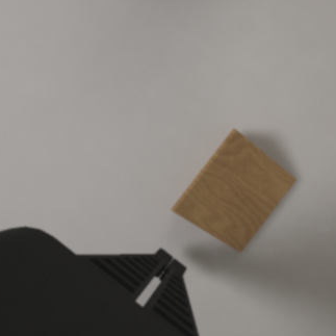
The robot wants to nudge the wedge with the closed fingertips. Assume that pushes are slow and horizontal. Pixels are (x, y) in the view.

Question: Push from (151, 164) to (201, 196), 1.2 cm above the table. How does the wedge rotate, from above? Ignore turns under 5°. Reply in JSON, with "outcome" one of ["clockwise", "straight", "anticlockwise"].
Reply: {"outcome": "anticlockwise"}
